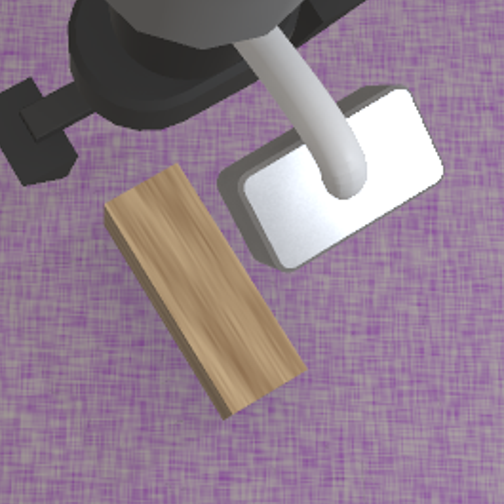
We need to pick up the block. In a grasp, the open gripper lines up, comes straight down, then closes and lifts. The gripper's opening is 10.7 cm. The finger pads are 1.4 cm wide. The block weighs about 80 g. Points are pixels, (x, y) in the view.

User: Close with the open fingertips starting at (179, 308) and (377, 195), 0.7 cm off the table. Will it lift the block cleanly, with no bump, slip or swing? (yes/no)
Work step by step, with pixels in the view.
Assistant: Way in: a finger hits the block at (175, 285).
Answer: no
